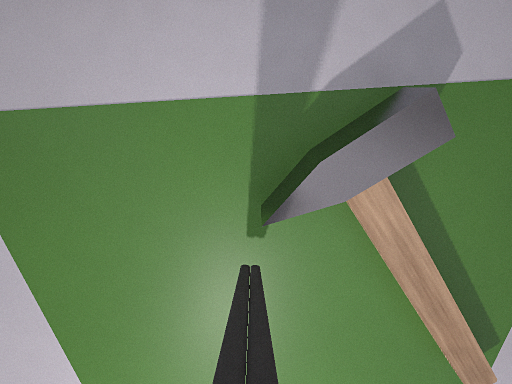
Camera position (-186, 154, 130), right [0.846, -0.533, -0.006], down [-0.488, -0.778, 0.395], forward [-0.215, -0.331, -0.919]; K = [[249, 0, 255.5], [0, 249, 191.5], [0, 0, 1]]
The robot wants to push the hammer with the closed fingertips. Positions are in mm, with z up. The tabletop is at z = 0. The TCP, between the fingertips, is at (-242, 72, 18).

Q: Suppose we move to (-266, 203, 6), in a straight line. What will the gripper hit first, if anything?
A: Nothing

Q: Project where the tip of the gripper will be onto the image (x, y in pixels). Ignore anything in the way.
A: (53, 88)

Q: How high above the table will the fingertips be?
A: 6 mm
